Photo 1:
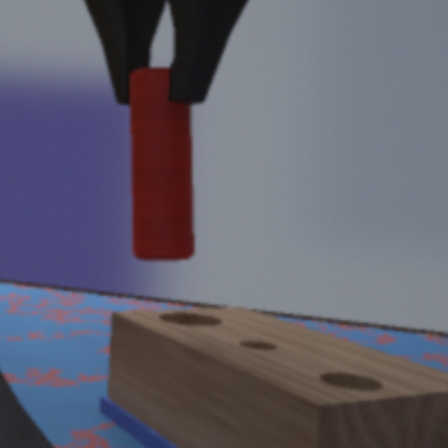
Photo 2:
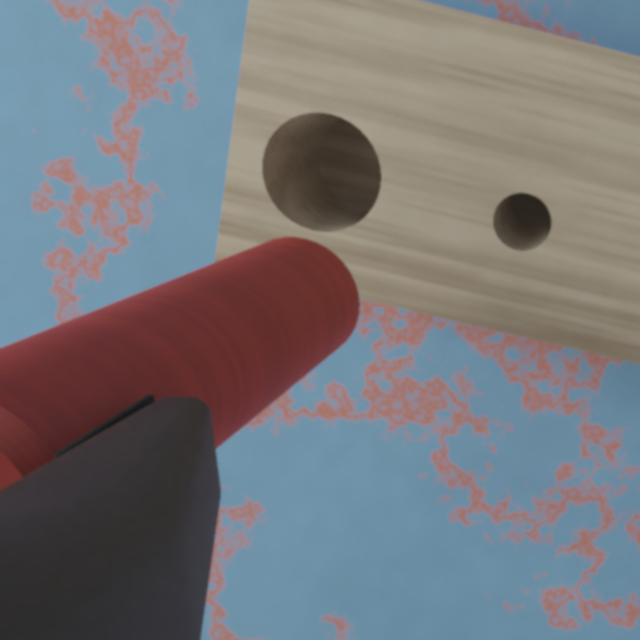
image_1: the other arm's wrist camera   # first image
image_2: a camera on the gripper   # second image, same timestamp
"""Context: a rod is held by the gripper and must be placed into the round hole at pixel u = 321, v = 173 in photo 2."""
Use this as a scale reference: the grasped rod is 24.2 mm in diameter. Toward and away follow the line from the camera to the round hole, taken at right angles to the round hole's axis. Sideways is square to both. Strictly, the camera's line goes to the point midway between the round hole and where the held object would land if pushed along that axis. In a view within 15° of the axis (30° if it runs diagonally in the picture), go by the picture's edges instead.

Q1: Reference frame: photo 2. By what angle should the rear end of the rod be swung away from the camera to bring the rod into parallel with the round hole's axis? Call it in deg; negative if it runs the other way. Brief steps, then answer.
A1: If it were straight, the rod would be seen about 26° from end-on
It's seen about 31° from end-on
Its rear end leans 31 - 26 = 5° further from the camera, so its leading end points nearer to the camera
=> -5
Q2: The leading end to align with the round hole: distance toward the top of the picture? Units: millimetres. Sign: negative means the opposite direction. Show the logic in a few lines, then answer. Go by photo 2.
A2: Leading end at [302, 296], round hole at [321, 173]
Gap along the axis ≈ 26.2 mm
Pushed straight in, it lands at [348, 267]
Its miss has a component of 97.1 px toward the bottom of the picture
Scale that way ≈ 4.56 px/mm
Offset = 97.1 / 4.56 = 21.3 mm
=> 21.3
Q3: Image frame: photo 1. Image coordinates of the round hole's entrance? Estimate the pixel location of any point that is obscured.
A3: [190, 319]
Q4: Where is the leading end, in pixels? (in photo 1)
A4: [163, 258]
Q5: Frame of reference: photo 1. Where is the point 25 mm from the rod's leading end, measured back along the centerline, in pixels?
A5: [162, 194]
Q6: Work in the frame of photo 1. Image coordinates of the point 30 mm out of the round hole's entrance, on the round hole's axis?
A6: [194, 246]
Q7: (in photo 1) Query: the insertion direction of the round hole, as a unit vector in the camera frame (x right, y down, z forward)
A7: [-0.05, 1.00, -0.01]
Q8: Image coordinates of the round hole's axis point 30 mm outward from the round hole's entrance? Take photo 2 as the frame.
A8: [260, 187]
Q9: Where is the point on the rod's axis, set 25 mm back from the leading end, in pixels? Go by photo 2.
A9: [229, 339]
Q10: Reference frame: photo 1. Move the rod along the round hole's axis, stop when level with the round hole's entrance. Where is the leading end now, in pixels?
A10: [160, 325]
